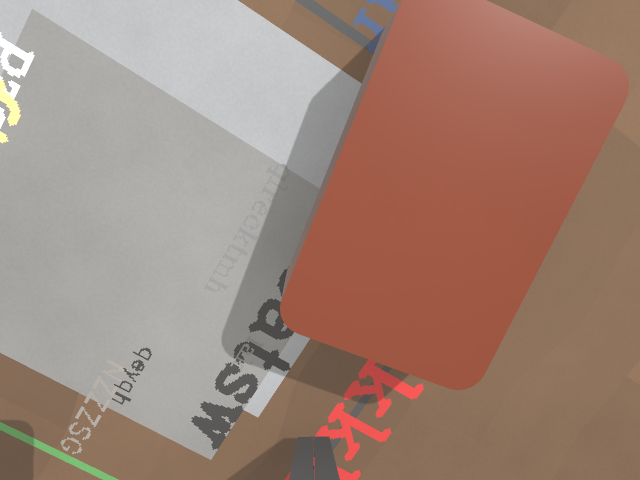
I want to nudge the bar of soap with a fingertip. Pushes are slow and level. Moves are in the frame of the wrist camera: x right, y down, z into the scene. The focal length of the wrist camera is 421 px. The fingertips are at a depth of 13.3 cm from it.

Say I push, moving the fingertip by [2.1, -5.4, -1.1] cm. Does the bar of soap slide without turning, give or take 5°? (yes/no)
yes

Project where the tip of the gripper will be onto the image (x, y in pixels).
[386, 291]

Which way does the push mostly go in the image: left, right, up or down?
up

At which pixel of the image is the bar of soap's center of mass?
[431, 198]

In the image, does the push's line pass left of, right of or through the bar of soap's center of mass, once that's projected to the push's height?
Through it
